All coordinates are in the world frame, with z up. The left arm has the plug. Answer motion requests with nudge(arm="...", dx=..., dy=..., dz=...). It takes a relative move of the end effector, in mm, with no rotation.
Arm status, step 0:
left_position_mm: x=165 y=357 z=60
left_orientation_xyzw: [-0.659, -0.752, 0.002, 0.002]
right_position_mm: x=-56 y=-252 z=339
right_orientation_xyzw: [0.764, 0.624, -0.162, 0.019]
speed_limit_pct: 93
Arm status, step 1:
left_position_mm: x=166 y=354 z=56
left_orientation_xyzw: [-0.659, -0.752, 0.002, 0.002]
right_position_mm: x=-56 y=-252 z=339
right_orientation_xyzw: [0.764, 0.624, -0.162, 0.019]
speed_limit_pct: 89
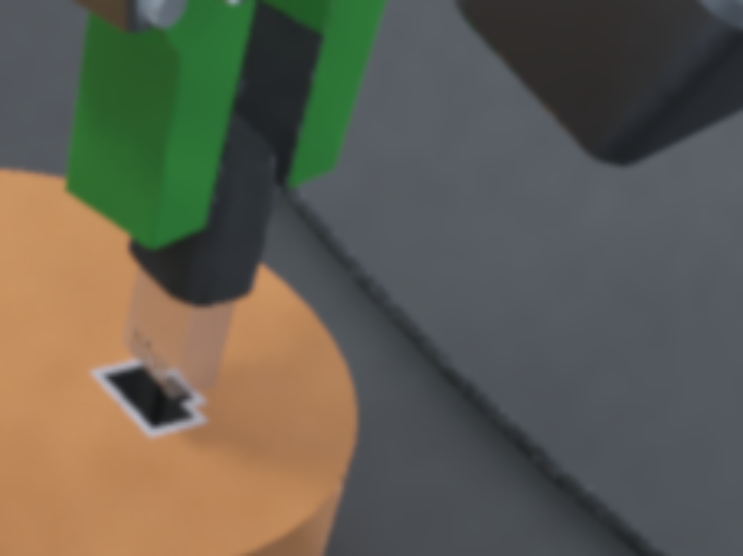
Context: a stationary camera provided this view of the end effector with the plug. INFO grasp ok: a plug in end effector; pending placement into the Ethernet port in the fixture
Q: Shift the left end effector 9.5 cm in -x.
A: nudge(arm="left", dx=-95, dy=0, dz=0)

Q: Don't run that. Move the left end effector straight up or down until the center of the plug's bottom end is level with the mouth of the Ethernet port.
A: nudge(arm="left", dx=0, dy=0, dz=-9)
